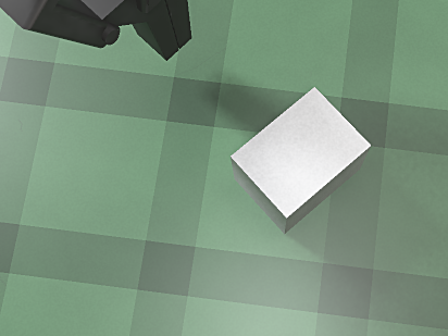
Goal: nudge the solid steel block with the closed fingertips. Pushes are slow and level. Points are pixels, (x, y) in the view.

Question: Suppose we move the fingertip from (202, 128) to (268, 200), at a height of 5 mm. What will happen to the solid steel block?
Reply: It slides, and turns counterclockwise by about 45° (seen from above).
